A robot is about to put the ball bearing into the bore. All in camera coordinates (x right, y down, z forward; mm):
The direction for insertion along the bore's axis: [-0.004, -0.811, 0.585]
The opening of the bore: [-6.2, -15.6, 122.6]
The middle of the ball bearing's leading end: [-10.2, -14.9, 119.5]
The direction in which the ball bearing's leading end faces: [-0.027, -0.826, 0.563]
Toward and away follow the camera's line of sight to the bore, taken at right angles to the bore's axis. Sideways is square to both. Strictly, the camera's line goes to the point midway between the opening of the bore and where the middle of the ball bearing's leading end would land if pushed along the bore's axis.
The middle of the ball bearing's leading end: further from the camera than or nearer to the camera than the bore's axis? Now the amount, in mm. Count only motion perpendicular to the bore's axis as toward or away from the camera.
Nearer, 1.8 mm
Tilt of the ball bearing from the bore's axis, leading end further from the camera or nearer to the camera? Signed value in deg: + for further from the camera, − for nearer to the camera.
-1.4
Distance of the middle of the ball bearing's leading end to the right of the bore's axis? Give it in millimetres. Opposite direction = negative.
-4.2
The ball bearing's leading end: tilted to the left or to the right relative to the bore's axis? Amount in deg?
Left, 1.5 degrees
